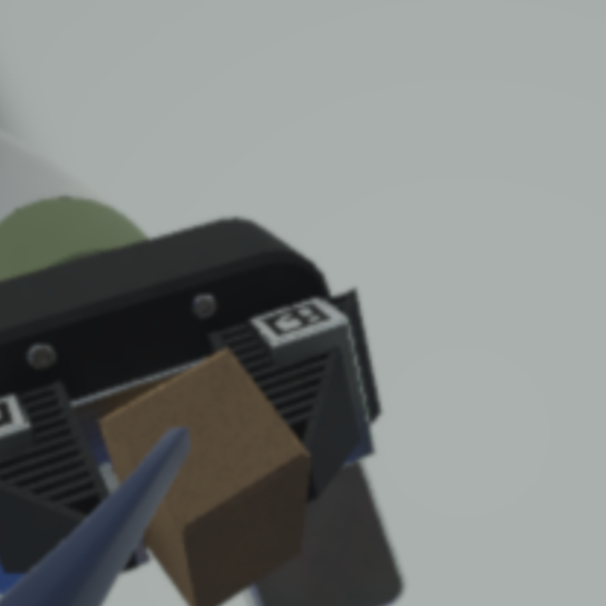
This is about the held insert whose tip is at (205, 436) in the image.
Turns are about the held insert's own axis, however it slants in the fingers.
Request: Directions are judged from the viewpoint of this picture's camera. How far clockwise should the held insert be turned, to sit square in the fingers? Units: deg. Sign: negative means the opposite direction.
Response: 12
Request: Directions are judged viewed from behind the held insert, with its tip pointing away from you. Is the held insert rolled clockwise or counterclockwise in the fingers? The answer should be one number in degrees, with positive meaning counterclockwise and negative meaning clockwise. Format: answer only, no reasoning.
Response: -12
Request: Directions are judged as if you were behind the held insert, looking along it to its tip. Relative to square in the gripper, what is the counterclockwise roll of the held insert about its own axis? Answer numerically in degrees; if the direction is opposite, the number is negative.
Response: -12
